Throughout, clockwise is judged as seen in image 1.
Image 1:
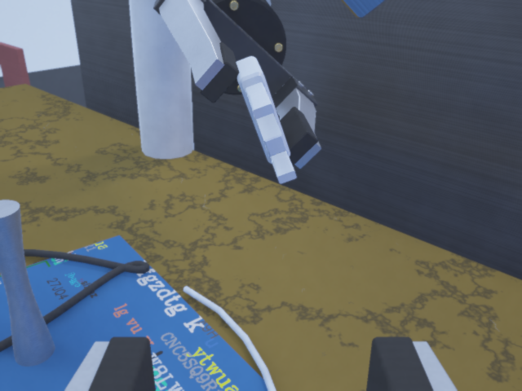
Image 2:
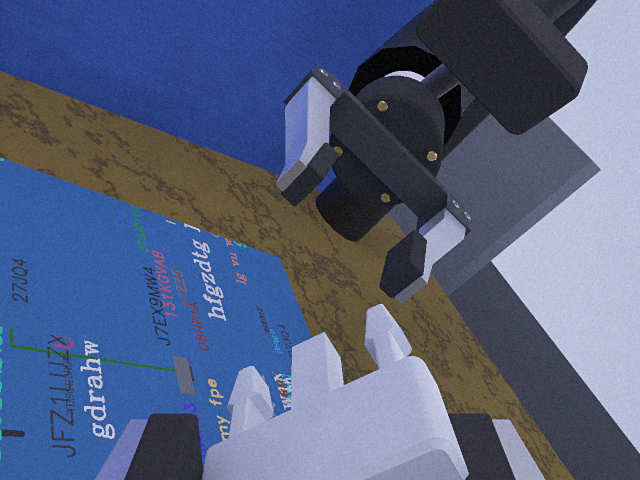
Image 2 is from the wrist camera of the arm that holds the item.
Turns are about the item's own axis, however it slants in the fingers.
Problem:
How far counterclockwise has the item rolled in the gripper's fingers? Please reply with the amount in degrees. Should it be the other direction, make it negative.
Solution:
-28
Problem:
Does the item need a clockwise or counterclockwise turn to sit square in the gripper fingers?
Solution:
counterclockwise
